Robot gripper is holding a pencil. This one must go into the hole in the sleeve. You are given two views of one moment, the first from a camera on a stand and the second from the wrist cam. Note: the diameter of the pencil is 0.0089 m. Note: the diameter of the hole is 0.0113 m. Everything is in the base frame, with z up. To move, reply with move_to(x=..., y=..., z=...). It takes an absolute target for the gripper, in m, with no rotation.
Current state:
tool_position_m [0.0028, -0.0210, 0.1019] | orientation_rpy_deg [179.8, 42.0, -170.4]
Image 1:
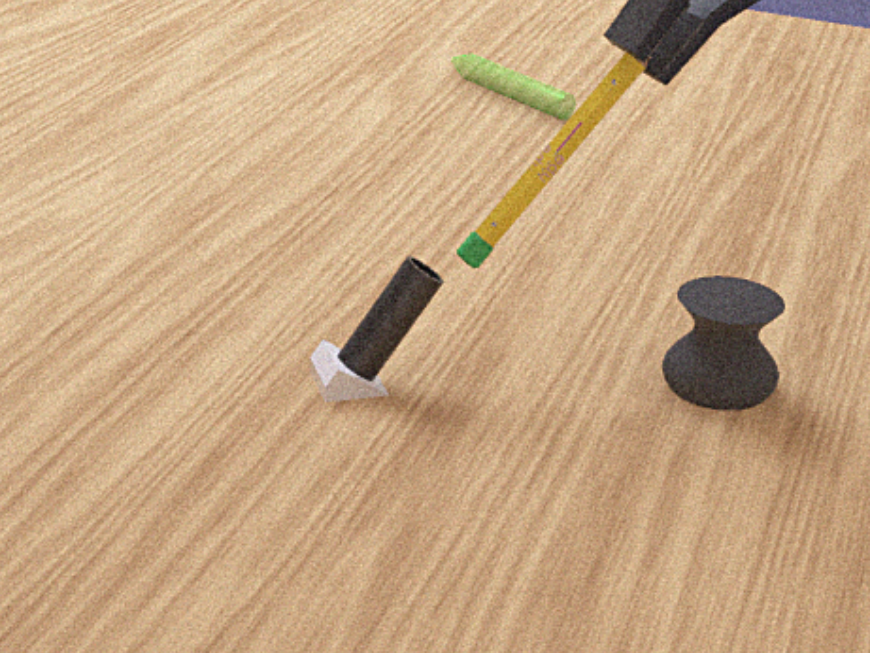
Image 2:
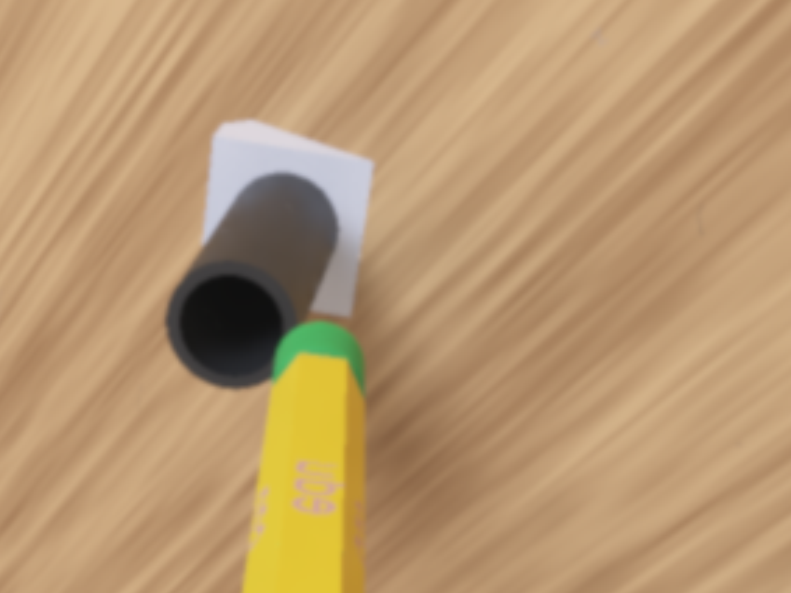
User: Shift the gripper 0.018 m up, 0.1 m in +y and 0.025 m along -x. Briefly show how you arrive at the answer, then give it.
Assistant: Now at [0.0028, -0.0210, 0.1019]
Move by [-0.0250, 0.1000, 0.0180]
x: 0.0028 - 0.0250 = -0.0222
y: -0.0210 + 0.1000 = 0.0790
z: 0.1019 + 0.0180 = 0.1199
Answer: move_to(x=-0.0222, y=0.0790, z=0.1199)

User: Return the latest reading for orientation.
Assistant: [179.8, 42.0, -170.4]
